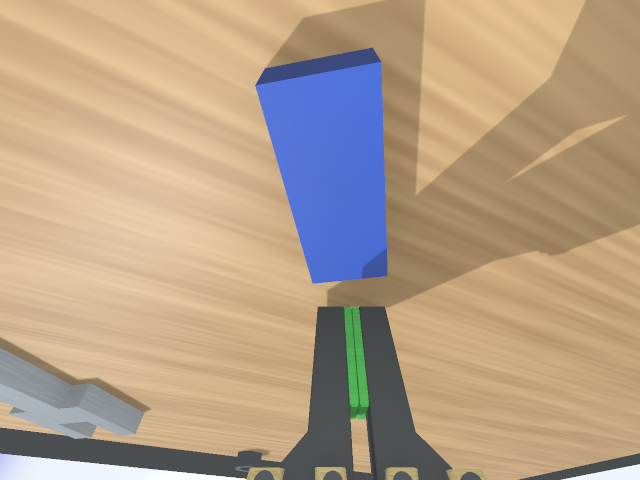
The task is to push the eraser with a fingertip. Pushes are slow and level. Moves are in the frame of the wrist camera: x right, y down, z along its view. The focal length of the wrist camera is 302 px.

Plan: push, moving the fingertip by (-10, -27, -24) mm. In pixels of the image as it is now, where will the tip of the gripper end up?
(322, 237)

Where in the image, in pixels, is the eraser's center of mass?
(336, 189)

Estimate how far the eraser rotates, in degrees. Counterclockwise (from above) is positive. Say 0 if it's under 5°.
-10
